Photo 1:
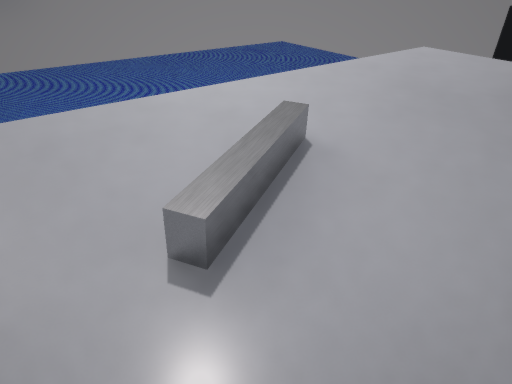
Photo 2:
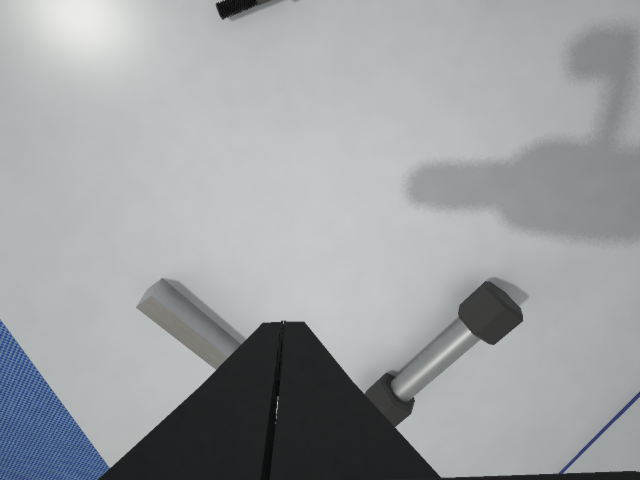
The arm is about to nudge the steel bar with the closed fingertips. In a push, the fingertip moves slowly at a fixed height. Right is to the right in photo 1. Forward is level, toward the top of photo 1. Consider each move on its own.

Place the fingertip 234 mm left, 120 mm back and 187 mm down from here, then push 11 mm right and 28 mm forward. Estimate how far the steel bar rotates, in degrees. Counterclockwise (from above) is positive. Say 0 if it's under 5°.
0

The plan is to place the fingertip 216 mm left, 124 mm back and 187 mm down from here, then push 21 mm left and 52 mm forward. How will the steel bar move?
It slides, and turns clockwise by about 15° (seen from above).
